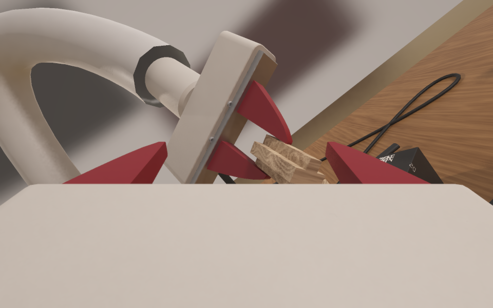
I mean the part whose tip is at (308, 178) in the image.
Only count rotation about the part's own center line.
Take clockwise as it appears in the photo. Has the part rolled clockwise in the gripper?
No
